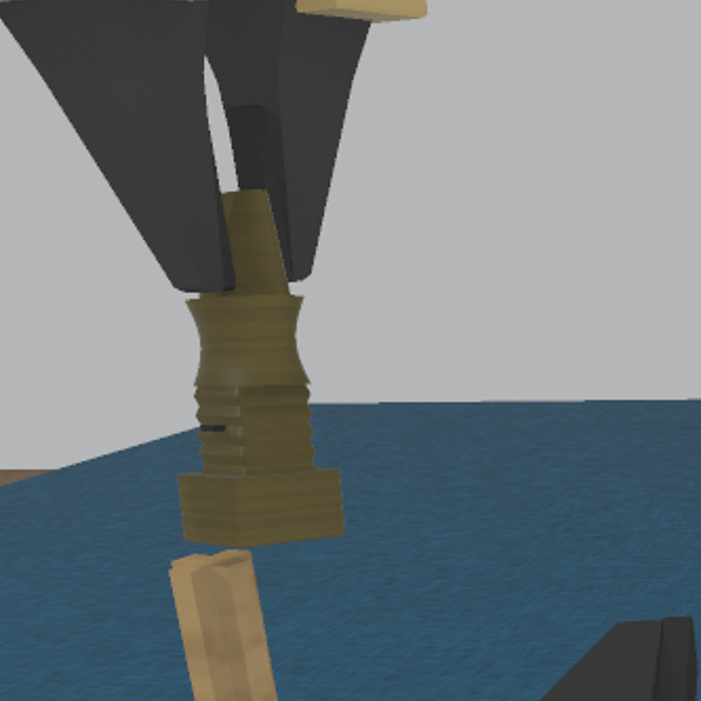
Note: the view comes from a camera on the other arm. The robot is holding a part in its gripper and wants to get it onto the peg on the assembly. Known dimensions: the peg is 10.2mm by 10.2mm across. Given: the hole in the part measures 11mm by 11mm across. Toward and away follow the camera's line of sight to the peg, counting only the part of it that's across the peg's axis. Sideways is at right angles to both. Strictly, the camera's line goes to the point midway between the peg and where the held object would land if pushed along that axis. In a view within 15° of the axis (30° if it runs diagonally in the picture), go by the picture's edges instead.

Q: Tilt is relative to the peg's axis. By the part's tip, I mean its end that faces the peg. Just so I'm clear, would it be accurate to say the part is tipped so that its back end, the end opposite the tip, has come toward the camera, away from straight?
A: No

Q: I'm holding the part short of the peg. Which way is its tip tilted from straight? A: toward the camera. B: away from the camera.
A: A

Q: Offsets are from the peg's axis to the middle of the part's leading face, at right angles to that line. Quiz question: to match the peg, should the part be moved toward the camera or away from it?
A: Away from it

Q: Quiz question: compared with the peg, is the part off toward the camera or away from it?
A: Toward it

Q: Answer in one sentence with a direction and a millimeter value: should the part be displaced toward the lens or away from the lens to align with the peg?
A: It should be displaced 5.6 mm away from the lens.

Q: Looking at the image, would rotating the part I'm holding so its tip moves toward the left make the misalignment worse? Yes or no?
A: Yes

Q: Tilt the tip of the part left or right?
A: Right

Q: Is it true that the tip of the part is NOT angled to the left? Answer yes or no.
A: no

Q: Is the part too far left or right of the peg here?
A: right
